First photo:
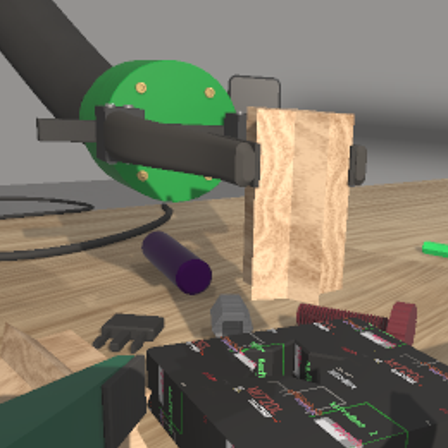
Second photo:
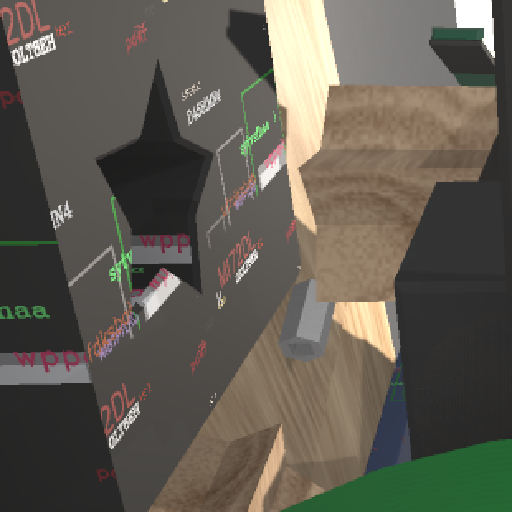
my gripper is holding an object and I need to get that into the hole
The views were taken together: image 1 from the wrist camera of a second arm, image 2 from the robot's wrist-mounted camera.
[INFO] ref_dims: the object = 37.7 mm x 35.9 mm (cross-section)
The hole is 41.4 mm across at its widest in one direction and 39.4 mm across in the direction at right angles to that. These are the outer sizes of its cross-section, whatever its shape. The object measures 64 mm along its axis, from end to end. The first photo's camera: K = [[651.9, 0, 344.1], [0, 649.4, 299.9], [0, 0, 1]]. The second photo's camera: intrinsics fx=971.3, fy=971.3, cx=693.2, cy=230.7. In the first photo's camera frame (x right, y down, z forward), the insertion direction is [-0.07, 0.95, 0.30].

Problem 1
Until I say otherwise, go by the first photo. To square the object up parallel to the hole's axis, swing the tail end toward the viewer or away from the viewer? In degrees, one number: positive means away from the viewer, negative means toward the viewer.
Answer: 0
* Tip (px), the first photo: (290, 289)
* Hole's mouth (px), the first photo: (288, 360)
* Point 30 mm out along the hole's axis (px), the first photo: (291, 285)
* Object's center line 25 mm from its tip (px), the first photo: (293, 223)
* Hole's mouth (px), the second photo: (164, 198)
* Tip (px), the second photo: (332, 200)
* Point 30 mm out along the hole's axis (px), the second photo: (344, 197)
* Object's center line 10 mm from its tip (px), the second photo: (391, 199)
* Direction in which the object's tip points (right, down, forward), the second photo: [-1.00, 0.00, -0.10]
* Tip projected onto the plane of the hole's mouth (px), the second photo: (162, 200)
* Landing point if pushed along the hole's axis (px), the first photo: (286, 359)

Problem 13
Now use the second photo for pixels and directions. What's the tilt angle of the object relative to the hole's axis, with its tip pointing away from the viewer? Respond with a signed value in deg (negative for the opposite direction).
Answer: 0
